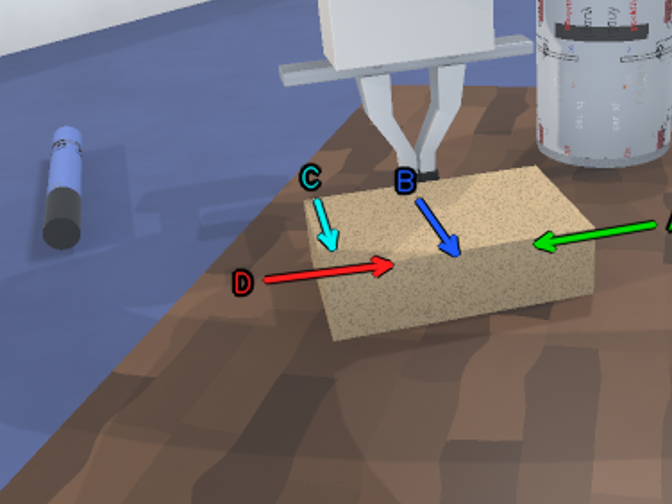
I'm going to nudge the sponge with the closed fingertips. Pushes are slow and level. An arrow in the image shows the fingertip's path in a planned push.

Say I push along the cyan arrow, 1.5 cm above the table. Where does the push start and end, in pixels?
From [317, 201] to [332, 247]

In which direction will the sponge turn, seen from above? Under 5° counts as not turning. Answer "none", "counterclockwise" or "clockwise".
counterclockwise
